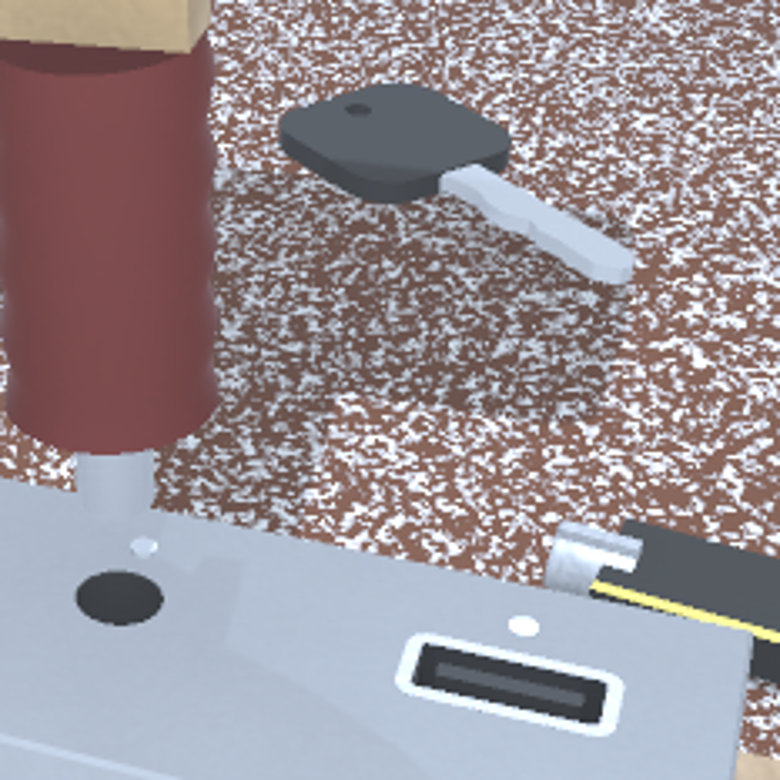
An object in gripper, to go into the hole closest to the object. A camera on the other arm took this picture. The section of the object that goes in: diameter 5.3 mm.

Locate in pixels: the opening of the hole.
[119, 597]

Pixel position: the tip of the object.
[116, 499]

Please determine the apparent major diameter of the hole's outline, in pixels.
85 px

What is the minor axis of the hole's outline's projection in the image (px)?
52 px

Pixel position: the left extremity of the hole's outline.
[76, 596]

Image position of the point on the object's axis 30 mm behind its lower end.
[97, 91]

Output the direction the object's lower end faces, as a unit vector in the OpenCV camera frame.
[0.10, 0.83, 0.55]

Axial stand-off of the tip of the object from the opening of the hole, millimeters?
9.5 mm

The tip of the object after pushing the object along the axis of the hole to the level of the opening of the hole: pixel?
[112, 608]

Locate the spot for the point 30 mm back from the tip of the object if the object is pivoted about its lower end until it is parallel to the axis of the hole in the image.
[128, 93]

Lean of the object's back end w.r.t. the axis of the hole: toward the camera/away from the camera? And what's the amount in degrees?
away, 1°

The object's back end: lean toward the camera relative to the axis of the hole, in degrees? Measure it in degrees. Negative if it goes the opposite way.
-1

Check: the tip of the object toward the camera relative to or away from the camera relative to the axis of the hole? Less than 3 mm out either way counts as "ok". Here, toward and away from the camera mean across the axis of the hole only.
ok

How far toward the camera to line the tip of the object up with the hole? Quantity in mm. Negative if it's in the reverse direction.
-1.3

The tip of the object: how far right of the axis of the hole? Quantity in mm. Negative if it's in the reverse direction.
-0.4

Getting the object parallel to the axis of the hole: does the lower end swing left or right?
left
